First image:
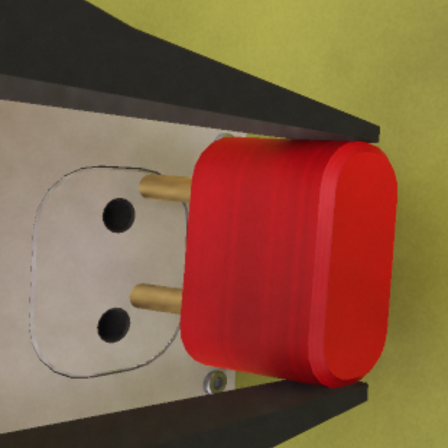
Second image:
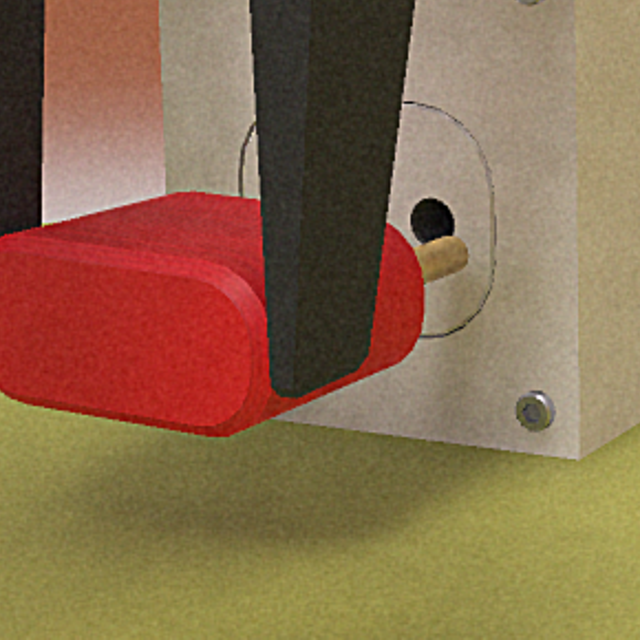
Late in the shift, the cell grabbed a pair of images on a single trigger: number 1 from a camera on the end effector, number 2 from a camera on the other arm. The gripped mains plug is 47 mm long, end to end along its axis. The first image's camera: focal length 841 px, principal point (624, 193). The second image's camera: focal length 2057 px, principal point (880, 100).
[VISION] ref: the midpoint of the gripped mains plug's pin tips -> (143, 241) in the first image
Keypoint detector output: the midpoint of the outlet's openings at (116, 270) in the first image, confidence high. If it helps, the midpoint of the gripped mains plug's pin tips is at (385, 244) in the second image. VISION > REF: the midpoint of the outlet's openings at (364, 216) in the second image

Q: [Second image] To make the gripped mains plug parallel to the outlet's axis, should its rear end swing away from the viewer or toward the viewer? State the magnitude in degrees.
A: Toward, 1 degree
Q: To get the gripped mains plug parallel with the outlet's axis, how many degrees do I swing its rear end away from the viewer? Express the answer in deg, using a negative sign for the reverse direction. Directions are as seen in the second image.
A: -1
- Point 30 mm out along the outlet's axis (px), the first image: (248, 283)
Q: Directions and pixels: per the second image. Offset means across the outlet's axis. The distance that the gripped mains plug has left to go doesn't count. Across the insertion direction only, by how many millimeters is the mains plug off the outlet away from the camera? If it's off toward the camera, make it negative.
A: -4 mm
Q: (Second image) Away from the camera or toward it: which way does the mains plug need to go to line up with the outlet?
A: away
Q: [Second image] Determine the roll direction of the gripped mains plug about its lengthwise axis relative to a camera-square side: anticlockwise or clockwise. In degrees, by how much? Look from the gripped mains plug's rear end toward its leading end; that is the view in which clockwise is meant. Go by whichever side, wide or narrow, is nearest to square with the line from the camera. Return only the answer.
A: Clockwise, 22 degrees
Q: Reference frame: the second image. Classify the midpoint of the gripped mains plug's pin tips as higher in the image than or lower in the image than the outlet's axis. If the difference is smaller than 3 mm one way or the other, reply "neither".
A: Lower
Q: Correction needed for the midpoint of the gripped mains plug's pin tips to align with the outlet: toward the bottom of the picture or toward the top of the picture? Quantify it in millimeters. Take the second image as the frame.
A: Up, 4 mm
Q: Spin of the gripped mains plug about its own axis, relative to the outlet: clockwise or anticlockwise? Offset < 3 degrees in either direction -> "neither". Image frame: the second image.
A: neither
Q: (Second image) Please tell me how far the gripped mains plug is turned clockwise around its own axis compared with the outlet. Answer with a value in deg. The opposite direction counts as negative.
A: 1
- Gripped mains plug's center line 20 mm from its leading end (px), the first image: (229, 250)
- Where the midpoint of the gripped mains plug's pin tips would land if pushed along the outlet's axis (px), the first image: (129, 239)
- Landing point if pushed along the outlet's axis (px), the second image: (401, 238)
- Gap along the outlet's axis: 3 mm
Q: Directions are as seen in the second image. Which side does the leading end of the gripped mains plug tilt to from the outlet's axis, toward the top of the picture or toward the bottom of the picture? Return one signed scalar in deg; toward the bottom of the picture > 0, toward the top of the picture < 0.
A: 1
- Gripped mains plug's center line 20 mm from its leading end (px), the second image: (279, 279)
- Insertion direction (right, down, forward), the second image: [0.34, -0.13, 0.93]
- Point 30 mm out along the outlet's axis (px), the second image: (203, 269)
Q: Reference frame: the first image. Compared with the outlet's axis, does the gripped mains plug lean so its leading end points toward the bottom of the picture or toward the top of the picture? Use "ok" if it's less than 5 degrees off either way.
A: ok
